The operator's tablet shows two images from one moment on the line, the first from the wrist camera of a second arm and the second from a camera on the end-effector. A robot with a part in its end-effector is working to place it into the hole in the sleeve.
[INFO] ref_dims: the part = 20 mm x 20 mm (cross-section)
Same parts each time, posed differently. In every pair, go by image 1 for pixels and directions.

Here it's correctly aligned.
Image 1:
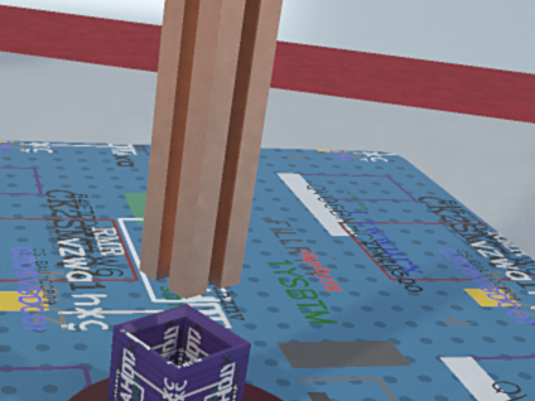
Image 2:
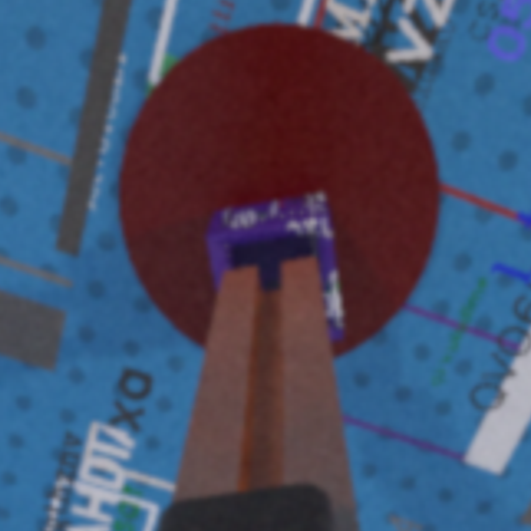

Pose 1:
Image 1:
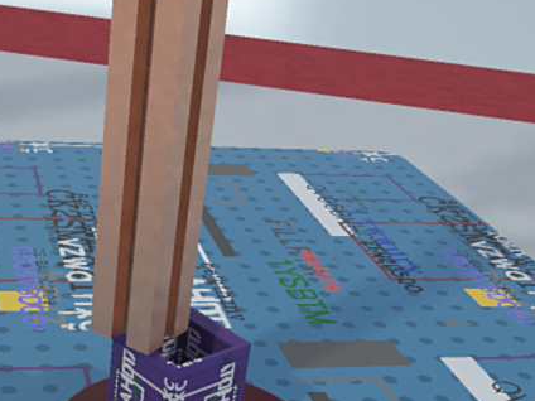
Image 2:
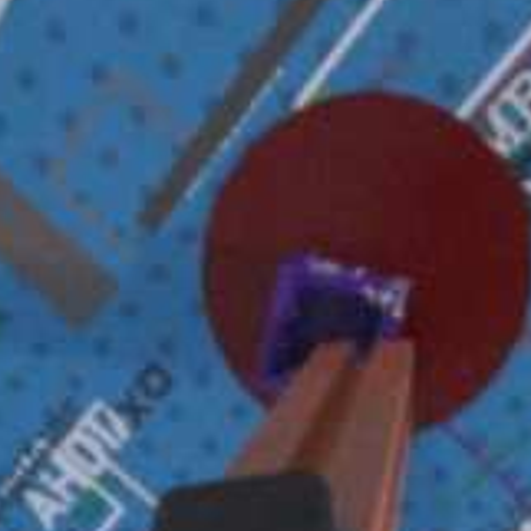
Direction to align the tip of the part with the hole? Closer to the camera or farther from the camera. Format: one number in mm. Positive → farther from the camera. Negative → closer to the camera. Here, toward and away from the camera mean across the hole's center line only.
3
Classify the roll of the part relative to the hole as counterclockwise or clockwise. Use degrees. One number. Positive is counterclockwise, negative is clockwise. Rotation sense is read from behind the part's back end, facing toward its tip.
16
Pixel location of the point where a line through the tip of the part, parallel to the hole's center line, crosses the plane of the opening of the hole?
(138, 334)
